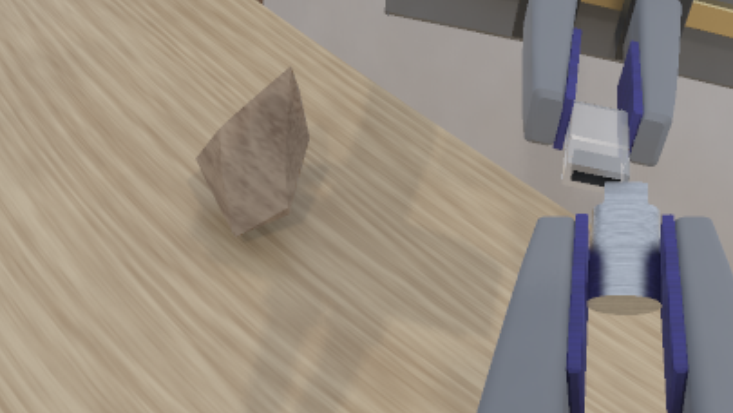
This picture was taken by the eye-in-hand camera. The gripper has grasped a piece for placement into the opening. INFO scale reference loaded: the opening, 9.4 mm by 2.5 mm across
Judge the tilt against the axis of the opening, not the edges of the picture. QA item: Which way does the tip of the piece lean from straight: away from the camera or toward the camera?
The tip leans 6.8° toward the camera.
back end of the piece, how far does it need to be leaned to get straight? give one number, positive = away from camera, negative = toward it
-6.8°
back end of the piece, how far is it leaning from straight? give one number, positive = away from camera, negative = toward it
+6.8°
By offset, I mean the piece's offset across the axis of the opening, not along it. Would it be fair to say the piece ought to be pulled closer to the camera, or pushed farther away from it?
pulled
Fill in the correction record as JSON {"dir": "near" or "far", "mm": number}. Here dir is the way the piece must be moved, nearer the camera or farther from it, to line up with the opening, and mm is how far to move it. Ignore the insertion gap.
{"dir": "near", "mm": 0.8}
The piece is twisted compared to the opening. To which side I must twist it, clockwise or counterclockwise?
Clockwise
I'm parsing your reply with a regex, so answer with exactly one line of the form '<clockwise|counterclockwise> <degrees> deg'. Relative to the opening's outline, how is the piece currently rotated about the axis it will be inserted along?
counterclockwise 13.9 deg
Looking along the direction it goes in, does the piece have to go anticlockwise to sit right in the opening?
No
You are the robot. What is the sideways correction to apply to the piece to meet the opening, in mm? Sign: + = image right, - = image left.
-5.9 mm
